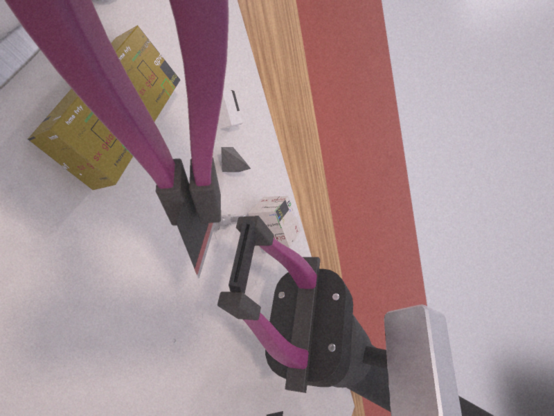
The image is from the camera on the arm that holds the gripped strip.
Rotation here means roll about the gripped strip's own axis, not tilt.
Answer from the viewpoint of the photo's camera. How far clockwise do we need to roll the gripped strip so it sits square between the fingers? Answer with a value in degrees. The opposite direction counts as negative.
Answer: -15
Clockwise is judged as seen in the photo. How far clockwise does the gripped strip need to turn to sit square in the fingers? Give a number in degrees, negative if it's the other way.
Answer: -15
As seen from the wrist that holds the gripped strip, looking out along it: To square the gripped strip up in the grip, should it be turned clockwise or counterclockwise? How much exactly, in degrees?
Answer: counterclockwise, 15 degrees
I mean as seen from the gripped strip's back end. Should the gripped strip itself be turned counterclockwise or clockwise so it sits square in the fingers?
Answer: counterclockwise
